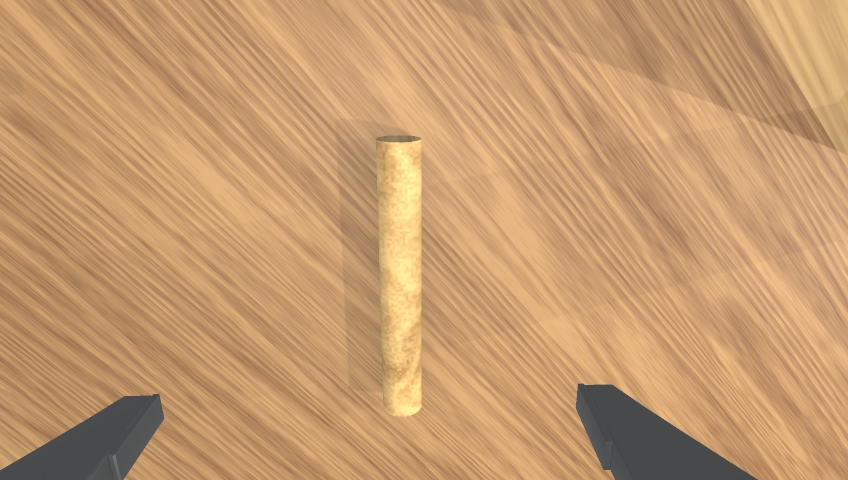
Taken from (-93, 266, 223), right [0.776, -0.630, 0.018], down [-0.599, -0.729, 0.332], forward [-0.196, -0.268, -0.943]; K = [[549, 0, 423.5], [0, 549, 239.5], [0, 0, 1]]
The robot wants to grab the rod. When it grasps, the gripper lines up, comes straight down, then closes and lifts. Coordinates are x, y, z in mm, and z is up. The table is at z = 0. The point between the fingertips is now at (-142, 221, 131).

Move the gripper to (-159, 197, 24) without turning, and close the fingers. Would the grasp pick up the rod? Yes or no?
No
